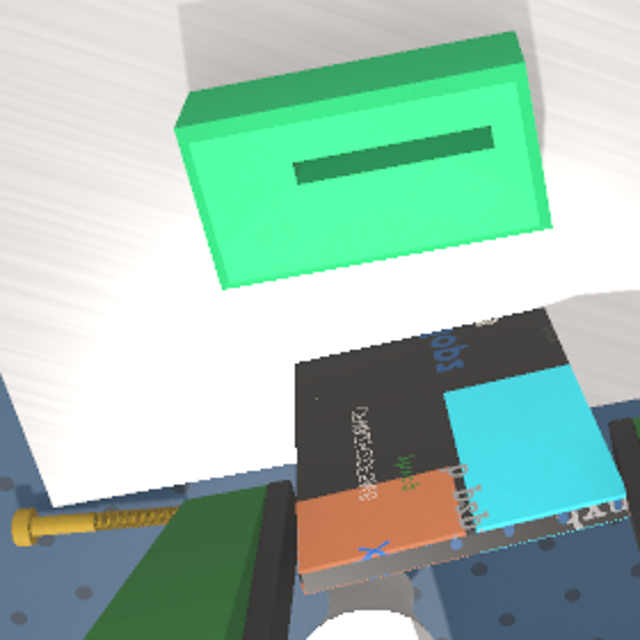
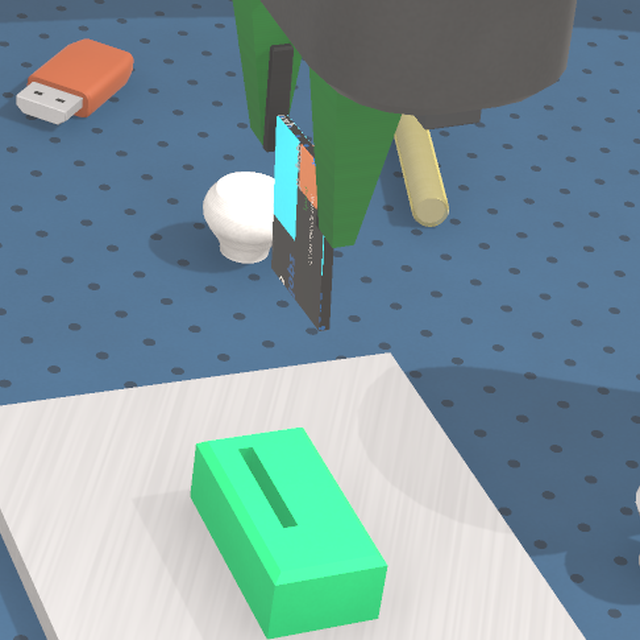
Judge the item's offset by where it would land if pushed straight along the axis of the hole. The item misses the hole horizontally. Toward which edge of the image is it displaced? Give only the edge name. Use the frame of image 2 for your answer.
right

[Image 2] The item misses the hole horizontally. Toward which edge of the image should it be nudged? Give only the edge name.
left

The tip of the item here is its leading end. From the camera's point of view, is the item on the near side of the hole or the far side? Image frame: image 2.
The far side.

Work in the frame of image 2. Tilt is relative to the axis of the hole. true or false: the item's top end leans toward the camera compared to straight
false

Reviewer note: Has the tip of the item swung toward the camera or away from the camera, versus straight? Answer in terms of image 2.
The tip has swung 3° toward the camera.

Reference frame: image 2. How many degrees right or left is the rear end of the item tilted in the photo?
5° left.

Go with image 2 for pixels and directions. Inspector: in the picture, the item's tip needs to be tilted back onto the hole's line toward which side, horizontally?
Left
